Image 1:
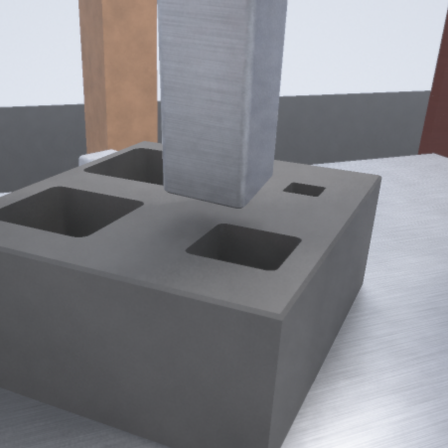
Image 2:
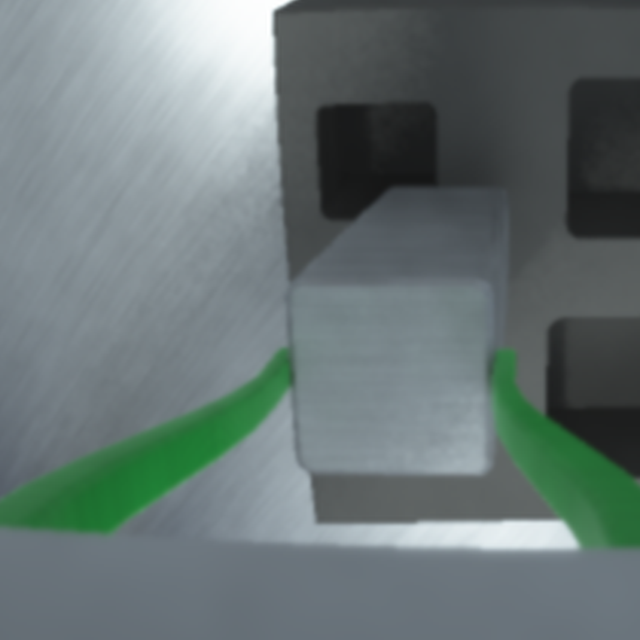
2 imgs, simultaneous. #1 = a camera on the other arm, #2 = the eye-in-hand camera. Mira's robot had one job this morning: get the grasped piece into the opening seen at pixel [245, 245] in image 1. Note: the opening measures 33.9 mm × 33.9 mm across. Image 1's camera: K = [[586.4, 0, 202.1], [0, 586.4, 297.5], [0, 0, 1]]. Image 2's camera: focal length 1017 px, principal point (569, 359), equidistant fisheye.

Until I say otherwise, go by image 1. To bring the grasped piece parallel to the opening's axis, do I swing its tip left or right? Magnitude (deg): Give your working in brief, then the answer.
Tip at (219, 183)
50 mm back along its center line: (223, 48)
If it were straight, that would be at (226, 44)
The difference has a component of 2.2 px left
At about 2.91 px/mm, that's 2.2 / 2.91 = 0.8 mm
Its back end leans asin(0.8 / 50) = 1° that way, so its tip points right
So: 1° left
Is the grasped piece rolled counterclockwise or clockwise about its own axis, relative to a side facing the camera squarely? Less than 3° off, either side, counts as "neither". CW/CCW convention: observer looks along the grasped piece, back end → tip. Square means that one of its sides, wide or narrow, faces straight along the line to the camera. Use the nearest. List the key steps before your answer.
Across its tip, its midline runs from (183, 176) to (256, 192)
Square to the camera, that would run from (179, 183) to (259, 184)
So it's rolled about 24° clockwise
So: clockwise
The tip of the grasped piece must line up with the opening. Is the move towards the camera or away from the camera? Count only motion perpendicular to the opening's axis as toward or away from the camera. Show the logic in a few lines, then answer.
Image 1: tip at (219, 183), opening at (245, 245)
Image 2: tip at (447, 246), opening at (377, 162)
Let g be the gap along the axis, d the offset away from image 1's camera, and s the offset to the right in image 1
s ≈ -11.0 mm
In image 1 it looks 22.9 mm out along the axis: 0.92 g + 0.38 d + 0.01 s = 22.9
In image 2 it looks 26.2 mm across the axis (right is positive): 0.69 d - 0.72 s = 26.2
Solving: g = 14.1 mm, d = 26.5 mm
So: towards
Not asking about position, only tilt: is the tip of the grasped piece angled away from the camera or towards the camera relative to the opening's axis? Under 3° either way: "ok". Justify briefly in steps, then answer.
If it were straight, the grasped piece would be seen about 73° from end-on
It's seen about 64° from end-on
Its back end leans 73 - 64 = 9° towards the camera, so its tip points away from the camera
So: away
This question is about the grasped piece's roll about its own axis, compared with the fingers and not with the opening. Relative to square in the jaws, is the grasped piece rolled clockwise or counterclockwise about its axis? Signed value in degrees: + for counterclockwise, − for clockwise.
0
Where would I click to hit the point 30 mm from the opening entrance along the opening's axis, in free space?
(251, 162)
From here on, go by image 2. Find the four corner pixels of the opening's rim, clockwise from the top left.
(314, 105), (436, 101), (438, 218), (321, 221)
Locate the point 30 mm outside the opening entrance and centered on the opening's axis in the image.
(365, 192)
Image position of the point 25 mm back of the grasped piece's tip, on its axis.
(439, 264)
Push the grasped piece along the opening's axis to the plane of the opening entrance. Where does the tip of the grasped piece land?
(448, 230)
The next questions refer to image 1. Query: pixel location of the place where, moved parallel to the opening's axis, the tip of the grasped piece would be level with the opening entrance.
(217, 218)
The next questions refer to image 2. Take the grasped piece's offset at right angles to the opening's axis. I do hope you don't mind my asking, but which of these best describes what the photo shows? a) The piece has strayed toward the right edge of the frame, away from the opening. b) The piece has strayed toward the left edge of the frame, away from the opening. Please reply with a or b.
a
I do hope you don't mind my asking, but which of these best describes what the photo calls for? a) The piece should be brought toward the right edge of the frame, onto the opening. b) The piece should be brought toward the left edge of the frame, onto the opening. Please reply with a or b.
b
